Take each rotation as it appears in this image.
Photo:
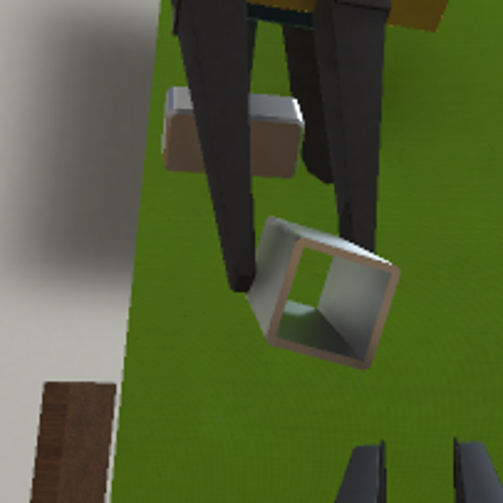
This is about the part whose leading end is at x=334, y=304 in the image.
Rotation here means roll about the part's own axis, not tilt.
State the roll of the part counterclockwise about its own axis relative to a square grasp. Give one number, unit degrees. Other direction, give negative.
-12
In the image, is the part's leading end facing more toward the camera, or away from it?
Toward
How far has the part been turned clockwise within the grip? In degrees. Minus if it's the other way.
12
